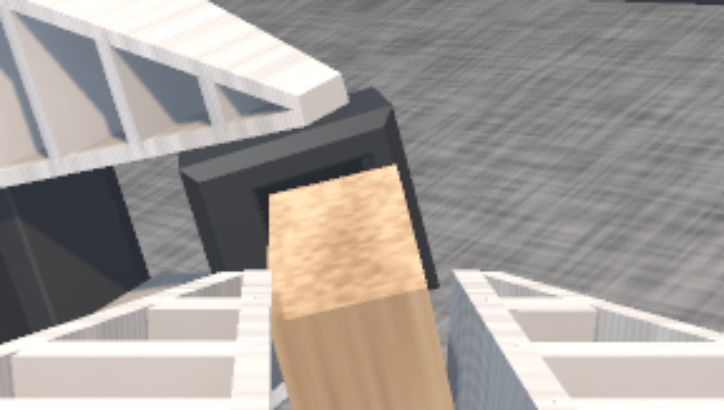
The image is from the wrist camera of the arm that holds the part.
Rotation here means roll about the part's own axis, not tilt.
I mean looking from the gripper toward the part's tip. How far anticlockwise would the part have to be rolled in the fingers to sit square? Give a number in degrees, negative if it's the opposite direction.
-14
